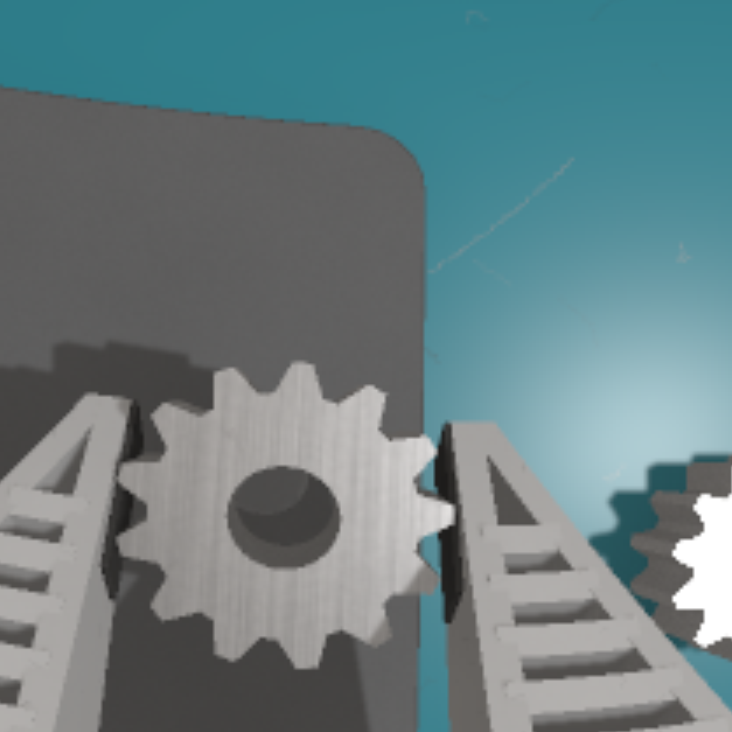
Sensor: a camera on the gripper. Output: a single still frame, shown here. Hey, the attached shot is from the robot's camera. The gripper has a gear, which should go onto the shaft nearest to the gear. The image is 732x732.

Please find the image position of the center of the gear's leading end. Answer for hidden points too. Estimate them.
(284, 501)
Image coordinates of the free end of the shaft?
(264, 473)
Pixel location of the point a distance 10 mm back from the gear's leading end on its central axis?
(284, 512)
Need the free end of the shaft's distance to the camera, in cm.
11.2 cm
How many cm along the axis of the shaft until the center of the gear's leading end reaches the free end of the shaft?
Can't tell exactly when looking along the axis: roughly 0 to 0.9 cm. A look from the side would help.
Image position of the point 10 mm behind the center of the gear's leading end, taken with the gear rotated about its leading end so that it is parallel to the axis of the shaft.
(291, 510)
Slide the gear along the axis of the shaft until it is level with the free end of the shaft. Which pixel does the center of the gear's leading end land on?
(282, 497)
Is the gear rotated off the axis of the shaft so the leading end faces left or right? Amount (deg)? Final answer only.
Right, 4°
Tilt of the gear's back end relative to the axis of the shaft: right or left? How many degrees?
Left, 4°
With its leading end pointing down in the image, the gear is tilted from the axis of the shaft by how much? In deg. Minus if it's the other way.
-1
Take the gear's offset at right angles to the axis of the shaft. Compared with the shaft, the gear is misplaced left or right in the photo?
Right
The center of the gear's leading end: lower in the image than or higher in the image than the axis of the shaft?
Lower
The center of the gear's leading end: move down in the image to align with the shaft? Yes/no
No
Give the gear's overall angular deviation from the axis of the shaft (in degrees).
4°
